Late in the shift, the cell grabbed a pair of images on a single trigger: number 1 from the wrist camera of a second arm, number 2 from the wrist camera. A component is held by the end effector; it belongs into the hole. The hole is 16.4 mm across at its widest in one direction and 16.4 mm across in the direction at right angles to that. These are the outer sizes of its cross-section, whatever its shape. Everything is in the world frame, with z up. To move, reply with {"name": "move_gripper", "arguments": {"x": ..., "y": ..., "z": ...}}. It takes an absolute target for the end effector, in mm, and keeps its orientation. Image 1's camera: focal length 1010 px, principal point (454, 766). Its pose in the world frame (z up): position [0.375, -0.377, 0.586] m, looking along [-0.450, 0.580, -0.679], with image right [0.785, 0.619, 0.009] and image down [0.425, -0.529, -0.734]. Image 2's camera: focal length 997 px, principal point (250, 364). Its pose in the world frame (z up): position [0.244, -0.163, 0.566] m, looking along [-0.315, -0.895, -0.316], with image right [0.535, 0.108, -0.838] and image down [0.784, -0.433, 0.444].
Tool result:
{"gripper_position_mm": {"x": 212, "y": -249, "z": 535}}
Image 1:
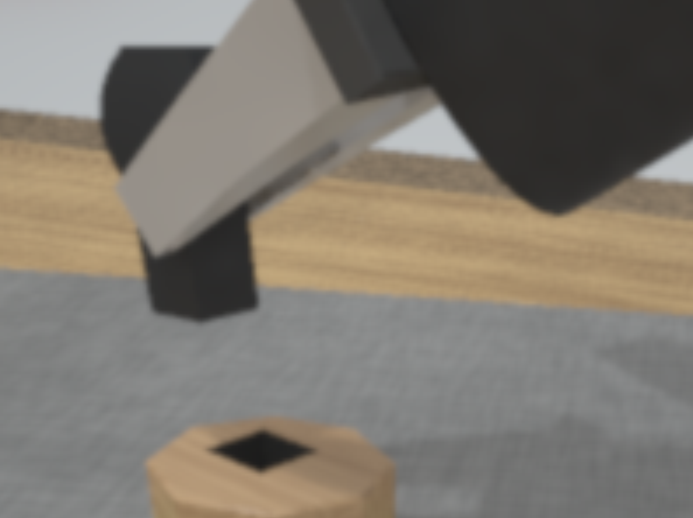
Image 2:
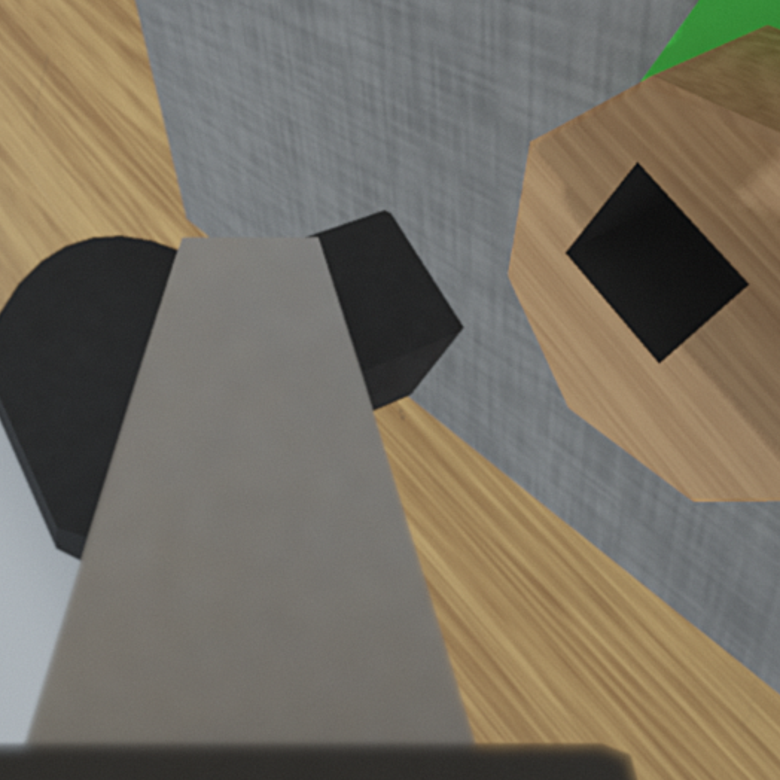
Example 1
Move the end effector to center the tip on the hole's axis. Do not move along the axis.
{"name": "move_gripper", "arguments": {"x": 222, "y": -246, "z": 535}}
